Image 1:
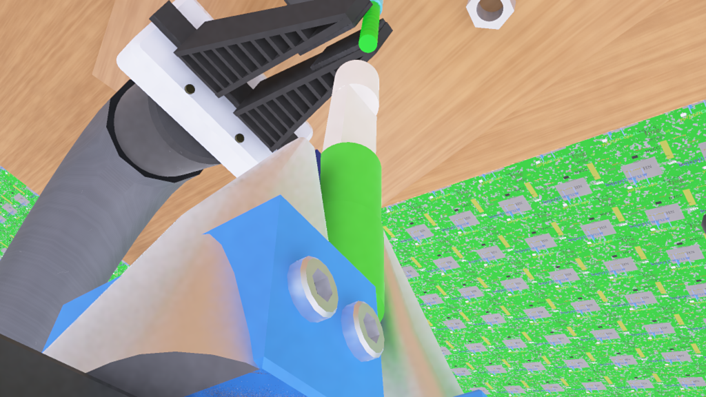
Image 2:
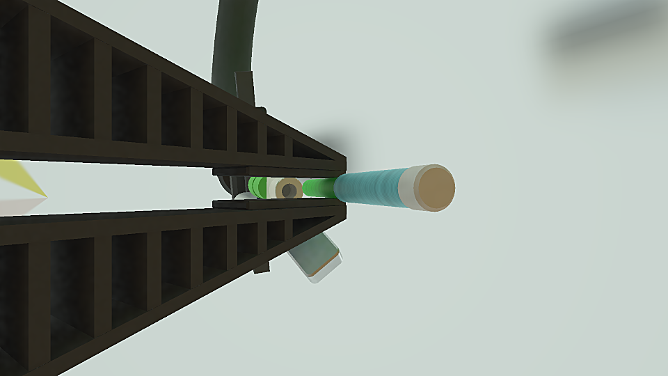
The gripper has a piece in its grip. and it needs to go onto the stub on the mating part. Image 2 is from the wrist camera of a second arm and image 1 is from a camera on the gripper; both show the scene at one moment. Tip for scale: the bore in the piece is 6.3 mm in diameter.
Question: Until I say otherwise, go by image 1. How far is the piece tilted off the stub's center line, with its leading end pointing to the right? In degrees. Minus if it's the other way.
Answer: -1

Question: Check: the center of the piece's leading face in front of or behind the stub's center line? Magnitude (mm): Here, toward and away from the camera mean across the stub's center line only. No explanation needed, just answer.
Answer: 0.2 mm in front

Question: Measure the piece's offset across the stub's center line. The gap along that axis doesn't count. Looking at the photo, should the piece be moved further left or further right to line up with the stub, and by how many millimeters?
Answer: Further right, 1.7 mm

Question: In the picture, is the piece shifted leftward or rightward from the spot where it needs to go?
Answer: It's shifted leftward.

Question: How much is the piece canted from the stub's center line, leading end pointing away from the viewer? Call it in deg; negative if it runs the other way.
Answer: -2
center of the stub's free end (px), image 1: (367, 43)
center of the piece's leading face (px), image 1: (356, 80)
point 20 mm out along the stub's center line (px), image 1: (364, 68)
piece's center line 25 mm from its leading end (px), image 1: (352, 128)
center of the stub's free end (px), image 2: (310, 188)
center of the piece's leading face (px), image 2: (289, 191)
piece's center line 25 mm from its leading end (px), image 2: (277, 188)
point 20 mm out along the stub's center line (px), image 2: (297, 188)
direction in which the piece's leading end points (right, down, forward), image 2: [0.32, 0.04, -0.95]
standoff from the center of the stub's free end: 29.4 mm
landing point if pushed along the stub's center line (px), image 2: (307, 191)
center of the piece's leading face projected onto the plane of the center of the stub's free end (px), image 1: (362, 42)
